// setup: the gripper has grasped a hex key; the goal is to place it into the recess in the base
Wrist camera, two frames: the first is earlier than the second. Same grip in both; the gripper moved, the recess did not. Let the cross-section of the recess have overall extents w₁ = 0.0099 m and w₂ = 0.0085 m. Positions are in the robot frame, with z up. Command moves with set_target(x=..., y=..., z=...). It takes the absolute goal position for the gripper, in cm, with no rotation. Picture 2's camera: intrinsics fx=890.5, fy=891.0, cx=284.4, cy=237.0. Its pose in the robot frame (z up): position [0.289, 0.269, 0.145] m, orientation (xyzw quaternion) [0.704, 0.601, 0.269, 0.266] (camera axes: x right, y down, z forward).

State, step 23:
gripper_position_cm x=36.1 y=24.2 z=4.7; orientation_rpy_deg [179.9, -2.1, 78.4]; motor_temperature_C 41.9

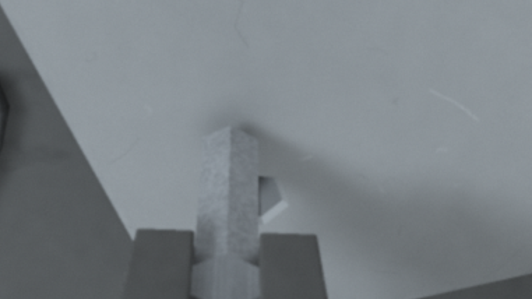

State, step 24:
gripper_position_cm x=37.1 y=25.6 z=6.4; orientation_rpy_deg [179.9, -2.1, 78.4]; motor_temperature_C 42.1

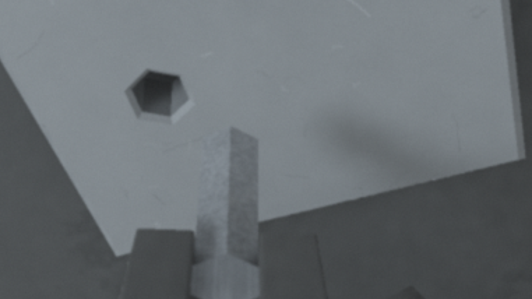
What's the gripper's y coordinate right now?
25.6
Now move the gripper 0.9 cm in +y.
set_target(x=37.1, y=26.5, z=6.4)
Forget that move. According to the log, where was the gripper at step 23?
x=36.1 y=24.2 z=4.7
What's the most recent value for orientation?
[179.9, -2.1, 78.4]
